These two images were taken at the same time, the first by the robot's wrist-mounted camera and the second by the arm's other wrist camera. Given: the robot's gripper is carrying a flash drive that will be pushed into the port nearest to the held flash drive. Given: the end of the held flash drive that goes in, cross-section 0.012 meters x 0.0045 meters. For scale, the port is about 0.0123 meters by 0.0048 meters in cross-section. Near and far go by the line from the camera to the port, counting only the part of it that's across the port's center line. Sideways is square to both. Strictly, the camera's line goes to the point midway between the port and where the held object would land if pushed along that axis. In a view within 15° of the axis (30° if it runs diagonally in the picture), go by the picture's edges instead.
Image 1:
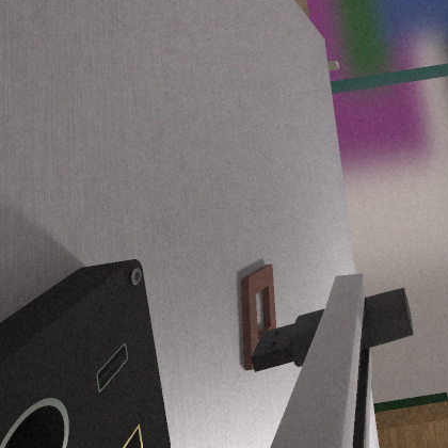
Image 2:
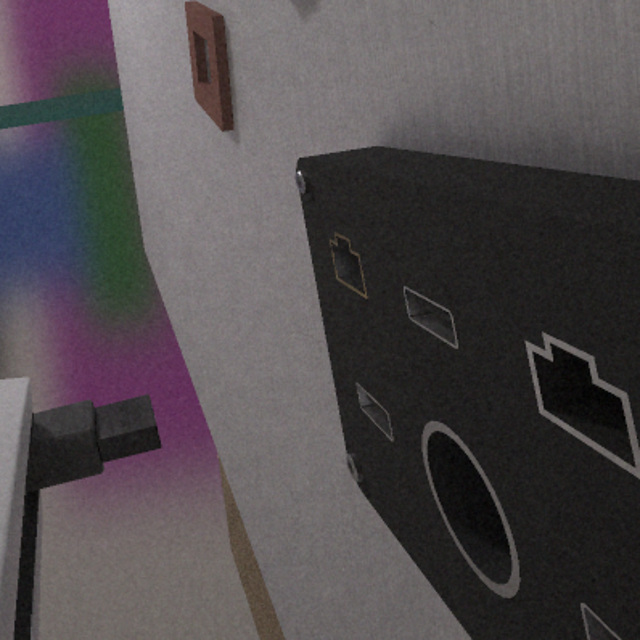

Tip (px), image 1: (258, 351)
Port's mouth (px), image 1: (112, 366)
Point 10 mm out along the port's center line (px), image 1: (146, 361)
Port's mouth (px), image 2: (374, 410)
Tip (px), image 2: (155, 419)
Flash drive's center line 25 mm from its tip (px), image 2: (35, 449)
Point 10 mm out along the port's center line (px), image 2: (324, 417)
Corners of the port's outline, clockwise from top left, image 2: (357, 384), (387, 413), (392, 439), (361, 407)
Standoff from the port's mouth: 0.0430 m
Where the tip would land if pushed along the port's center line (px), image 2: (366, 388)
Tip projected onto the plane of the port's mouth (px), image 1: (118, 373)

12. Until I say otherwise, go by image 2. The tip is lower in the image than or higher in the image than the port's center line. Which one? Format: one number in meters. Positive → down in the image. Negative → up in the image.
-0.0040

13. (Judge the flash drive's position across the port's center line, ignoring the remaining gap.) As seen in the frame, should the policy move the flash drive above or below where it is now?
Below

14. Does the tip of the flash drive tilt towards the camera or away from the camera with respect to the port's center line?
Towards

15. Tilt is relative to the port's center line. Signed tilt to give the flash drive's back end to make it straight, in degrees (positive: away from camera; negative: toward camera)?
-4°

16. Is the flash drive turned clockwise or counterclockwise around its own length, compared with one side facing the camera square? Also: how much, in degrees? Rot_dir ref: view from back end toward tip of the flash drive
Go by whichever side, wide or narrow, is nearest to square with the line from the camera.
Clockwise, 29°

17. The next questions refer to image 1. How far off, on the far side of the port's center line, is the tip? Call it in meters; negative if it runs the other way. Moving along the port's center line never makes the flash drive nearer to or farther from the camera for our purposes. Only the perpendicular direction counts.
+0.0034
